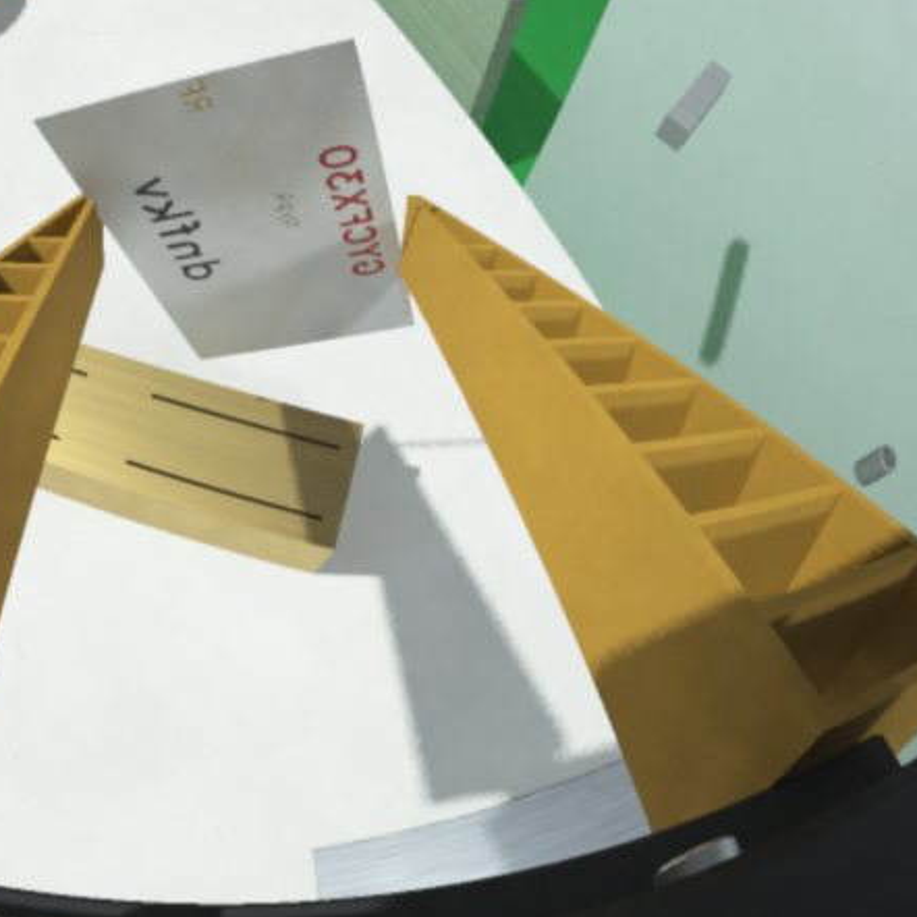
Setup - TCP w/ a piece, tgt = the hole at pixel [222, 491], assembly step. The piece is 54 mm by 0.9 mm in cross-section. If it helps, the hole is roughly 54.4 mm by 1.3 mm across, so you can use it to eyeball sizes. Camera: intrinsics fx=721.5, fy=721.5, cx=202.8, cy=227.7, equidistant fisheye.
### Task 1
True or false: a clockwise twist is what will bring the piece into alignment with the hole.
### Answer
True
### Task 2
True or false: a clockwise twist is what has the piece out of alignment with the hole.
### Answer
False
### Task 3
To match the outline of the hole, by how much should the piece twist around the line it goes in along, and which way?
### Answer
Clockwise, 17°.
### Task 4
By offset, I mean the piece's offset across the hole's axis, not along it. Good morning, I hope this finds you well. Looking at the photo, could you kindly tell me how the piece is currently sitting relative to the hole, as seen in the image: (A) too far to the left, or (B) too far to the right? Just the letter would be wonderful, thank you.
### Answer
B
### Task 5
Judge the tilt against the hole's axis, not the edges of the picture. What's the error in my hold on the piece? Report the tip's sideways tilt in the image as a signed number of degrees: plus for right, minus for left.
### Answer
19°
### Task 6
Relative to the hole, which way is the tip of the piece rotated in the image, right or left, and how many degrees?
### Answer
Right, 19 degrees
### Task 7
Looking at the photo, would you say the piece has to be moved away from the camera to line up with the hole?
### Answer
No
